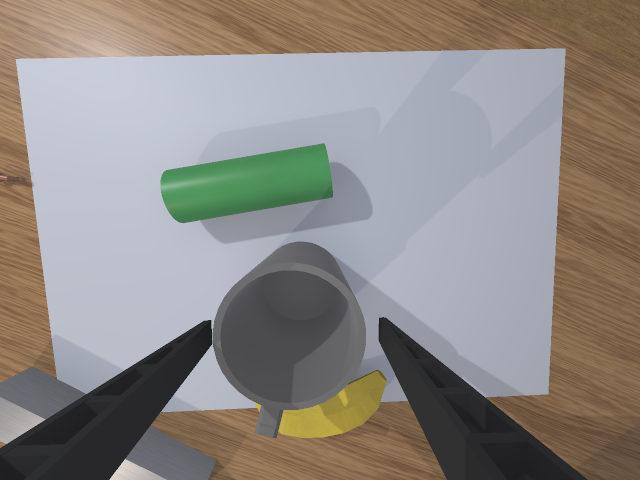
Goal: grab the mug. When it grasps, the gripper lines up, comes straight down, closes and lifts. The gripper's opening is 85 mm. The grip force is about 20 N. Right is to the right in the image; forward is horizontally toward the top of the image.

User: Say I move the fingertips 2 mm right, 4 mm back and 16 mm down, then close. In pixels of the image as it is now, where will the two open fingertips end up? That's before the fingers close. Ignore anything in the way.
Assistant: [227, 326] and [375, 323]

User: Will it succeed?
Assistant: Yes.
